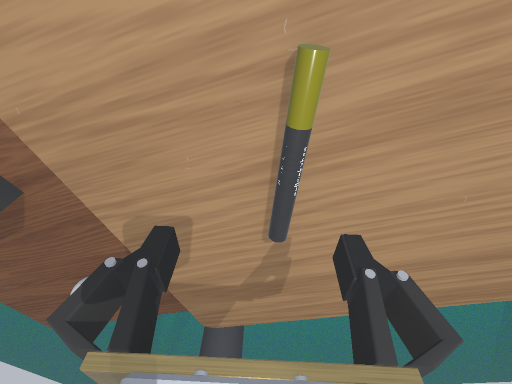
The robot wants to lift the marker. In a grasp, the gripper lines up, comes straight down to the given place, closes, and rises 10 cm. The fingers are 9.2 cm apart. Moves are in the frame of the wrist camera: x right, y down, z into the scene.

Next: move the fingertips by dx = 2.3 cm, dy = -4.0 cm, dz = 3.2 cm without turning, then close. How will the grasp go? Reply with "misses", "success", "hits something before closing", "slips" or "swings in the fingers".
success
